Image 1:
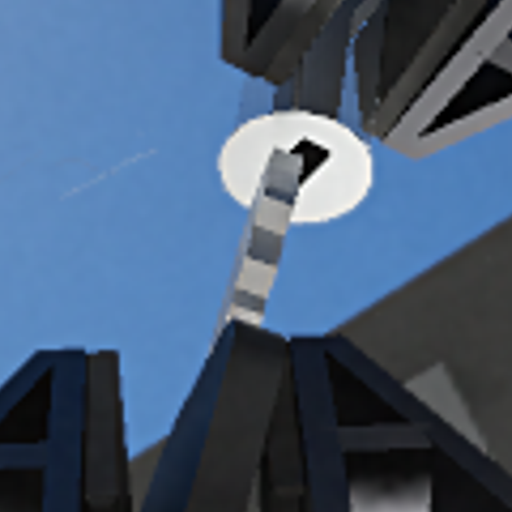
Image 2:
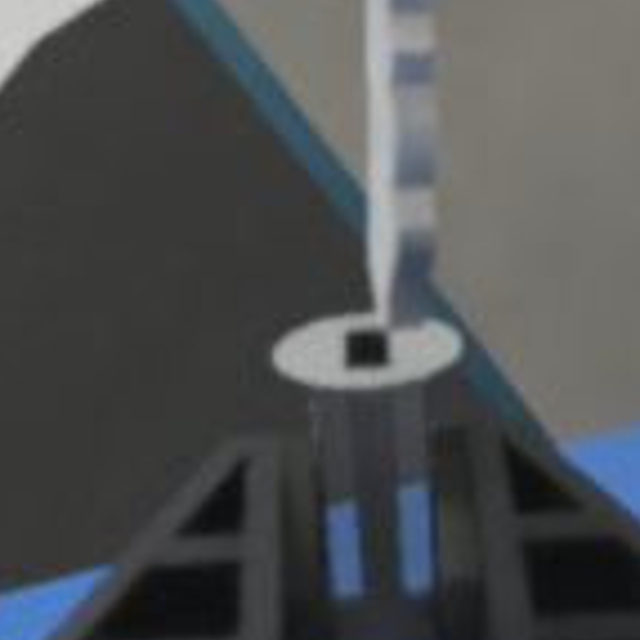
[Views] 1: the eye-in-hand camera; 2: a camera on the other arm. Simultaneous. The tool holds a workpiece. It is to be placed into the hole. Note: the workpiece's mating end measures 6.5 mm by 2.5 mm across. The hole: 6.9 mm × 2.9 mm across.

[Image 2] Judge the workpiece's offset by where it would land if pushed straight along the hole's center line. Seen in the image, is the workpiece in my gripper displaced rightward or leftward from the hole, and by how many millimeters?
Rightward, 2.4 mm

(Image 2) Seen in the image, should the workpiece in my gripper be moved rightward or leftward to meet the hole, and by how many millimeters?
Leftward, 2.4 mm

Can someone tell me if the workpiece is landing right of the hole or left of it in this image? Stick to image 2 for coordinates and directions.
It's landing right of it.

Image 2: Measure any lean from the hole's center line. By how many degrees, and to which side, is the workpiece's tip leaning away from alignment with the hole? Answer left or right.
3 degrees, left

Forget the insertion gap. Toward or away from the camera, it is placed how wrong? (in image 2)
Too much toward the camera

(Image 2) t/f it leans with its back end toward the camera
false
